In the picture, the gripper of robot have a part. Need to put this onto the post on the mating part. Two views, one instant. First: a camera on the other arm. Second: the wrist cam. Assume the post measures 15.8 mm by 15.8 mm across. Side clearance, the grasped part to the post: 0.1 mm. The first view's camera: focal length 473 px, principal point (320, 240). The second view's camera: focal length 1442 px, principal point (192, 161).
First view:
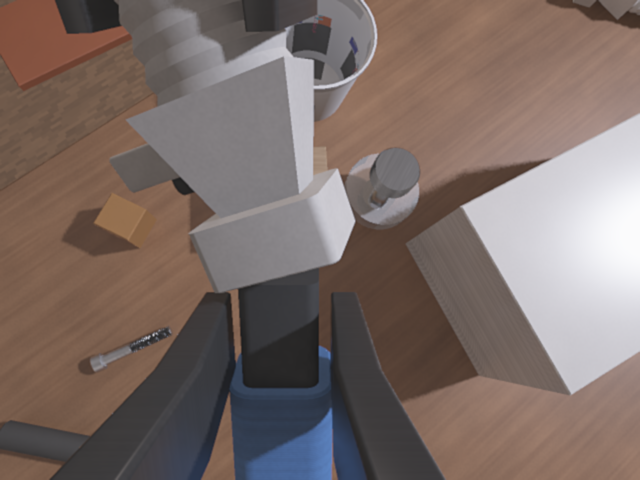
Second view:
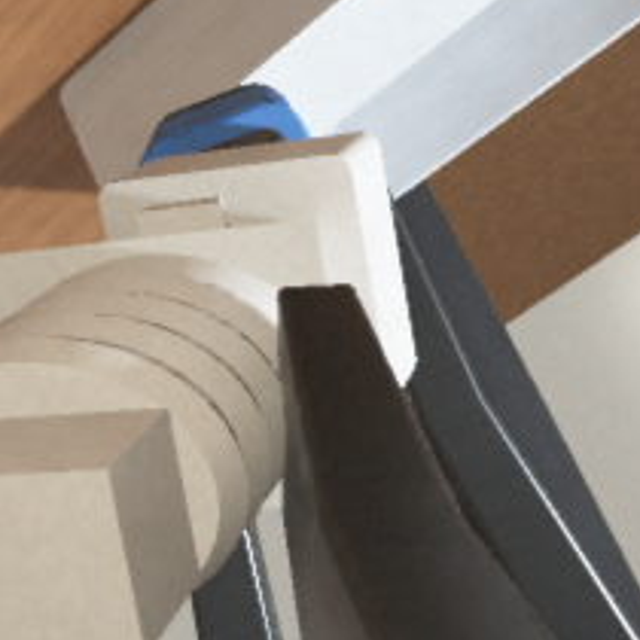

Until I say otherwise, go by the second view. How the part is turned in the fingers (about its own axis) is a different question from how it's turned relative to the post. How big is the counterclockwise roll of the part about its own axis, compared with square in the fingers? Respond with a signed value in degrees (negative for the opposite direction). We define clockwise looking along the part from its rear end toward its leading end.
+8
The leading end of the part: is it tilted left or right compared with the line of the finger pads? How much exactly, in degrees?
20° right
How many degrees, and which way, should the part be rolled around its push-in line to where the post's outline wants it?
11° counterclockwise.
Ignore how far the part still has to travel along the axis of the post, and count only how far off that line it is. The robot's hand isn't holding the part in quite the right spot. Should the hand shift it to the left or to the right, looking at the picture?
It should shift it to the left.
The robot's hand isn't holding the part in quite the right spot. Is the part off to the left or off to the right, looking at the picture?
It's off to the right.
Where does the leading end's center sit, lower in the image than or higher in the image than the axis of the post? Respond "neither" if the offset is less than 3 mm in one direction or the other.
neither
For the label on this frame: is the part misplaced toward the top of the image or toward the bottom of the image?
Bottom
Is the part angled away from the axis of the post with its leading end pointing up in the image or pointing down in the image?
up
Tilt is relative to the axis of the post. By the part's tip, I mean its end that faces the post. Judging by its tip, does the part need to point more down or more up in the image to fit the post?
down
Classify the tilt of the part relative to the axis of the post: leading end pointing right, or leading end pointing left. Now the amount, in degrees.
18° right
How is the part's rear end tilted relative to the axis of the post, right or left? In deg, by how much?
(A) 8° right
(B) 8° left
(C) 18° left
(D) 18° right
C
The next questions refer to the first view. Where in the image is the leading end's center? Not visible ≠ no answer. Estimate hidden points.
(290, 254)
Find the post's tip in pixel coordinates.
(280, 270)
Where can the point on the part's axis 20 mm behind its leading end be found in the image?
(253, 157)
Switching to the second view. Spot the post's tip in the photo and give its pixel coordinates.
(243, 236)
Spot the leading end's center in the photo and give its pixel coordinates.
(277, 265)
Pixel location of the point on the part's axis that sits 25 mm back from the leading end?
(195, 344)
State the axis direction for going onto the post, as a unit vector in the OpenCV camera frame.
[0.02, -0.10, 0.99]
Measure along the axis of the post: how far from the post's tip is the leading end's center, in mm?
4 mm
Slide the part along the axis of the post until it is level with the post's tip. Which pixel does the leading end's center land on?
(275, 257)
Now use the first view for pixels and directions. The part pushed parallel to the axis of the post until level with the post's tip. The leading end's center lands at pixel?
(290, 276)
